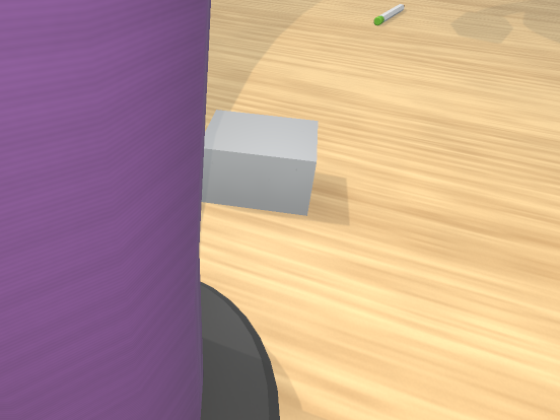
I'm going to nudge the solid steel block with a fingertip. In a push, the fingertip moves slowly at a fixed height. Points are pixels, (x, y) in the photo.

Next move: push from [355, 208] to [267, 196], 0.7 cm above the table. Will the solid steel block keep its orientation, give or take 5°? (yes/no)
no
